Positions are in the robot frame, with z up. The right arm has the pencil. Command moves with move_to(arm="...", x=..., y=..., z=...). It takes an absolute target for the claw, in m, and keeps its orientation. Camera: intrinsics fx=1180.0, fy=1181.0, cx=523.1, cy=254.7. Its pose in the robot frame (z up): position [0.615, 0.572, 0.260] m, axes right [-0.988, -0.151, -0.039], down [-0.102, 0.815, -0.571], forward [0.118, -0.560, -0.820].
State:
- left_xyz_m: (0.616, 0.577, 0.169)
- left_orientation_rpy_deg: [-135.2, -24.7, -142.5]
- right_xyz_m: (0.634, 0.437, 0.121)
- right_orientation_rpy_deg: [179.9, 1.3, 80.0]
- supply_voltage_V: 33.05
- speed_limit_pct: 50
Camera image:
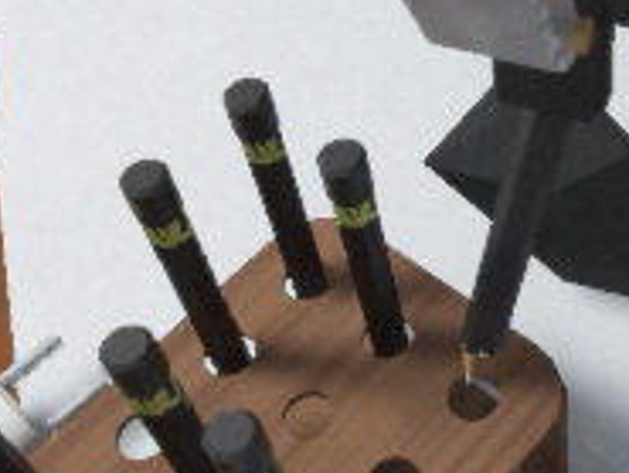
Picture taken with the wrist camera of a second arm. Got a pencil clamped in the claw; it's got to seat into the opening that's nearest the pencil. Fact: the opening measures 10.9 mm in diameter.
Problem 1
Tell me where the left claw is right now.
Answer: (0.616, 0.577, 0.169)
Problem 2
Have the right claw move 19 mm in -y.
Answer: move_to(arm="right", x=0.634, y=0.418, z=0.121)
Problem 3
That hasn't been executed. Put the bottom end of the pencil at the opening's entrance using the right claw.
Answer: move_to(arm="right", x=0.633, y=0.440, z=0.121)
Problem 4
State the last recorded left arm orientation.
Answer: [-135.2, -24.7, -142.5]
